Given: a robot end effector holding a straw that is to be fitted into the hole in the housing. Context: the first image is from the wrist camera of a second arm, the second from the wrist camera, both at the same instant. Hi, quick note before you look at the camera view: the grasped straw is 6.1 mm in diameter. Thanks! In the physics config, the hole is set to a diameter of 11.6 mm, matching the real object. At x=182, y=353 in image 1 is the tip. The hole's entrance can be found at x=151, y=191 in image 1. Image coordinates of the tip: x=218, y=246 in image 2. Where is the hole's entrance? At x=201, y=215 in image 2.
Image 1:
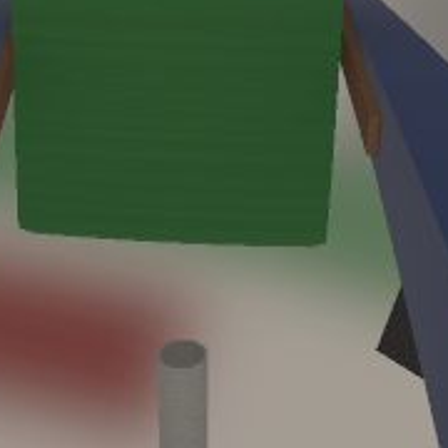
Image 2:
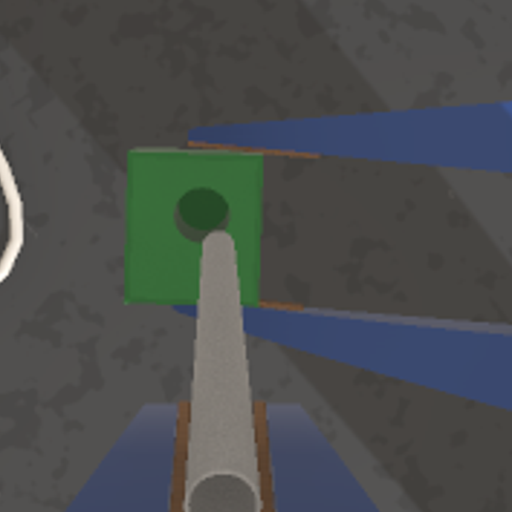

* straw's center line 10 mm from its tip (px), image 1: x=183, y=414
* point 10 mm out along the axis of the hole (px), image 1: x=150, y=263
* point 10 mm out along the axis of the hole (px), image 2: x=201, y=219
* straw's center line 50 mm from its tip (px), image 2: x=219, y=293
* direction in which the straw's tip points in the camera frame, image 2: [0.05, -0.03, 1.00]
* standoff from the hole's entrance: 21.0 mm
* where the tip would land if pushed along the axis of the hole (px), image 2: x=218, y=236
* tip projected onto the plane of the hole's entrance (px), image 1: x=186, y=208
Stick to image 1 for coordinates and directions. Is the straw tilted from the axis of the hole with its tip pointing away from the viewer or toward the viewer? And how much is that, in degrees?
0°
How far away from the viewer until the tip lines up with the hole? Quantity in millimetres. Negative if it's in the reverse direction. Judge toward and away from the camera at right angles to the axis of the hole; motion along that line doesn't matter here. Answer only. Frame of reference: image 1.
3.8
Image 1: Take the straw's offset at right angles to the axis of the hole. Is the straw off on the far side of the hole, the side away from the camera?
No
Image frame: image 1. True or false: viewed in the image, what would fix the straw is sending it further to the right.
False
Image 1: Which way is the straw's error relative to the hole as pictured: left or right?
Right
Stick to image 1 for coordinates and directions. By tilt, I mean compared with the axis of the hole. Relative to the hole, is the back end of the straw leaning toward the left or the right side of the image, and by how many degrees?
Toward the right side, 2 degrees
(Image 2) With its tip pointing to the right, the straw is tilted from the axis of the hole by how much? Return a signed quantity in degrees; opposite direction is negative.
0
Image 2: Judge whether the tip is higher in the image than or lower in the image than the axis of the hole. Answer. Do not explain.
lower
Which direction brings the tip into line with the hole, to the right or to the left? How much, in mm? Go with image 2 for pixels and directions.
left, 3.4 mm
